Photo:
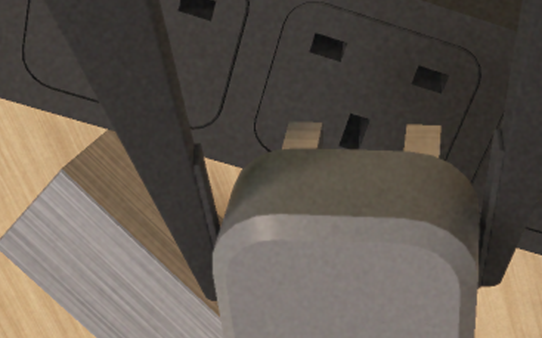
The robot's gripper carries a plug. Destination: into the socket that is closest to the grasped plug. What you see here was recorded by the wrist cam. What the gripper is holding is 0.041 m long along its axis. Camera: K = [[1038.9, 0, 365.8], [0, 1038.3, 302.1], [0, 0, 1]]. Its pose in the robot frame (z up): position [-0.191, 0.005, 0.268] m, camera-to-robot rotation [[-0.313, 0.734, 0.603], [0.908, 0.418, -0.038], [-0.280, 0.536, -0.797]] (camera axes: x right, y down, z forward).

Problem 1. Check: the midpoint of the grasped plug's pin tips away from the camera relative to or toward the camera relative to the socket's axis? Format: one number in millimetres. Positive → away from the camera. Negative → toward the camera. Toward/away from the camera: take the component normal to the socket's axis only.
2
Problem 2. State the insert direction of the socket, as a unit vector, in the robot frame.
[0.00, -0.27, -0.96]
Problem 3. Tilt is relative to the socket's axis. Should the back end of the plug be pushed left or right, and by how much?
Right, 3°
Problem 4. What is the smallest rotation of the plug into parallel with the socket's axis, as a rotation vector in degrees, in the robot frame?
[-2, -5, 1]
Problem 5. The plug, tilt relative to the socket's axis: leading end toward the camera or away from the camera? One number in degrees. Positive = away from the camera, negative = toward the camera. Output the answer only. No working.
-4
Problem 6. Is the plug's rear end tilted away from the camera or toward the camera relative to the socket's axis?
away
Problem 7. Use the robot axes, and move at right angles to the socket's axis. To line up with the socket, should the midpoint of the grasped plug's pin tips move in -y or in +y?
-y
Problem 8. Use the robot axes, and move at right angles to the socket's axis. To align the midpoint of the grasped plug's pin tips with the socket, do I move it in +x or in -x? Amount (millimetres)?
-x, 2 mm
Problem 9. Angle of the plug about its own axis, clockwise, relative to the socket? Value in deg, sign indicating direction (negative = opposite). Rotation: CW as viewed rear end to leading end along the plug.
-20
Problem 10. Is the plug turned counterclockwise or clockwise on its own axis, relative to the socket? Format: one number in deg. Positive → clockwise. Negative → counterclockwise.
-20
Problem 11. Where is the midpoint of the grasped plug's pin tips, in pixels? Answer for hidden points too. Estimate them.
(366, 172)
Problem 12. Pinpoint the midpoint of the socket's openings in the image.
(365, 103)
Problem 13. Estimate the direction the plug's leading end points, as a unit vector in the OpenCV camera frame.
[0.09, -0.68, 0.73]
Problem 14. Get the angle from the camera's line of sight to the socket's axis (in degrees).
28 degrees
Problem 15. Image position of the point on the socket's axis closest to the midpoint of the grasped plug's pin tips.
(361, 163)
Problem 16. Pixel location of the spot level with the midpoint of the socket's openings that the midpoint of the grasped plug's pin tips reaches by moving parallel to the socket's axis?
(369, 112)
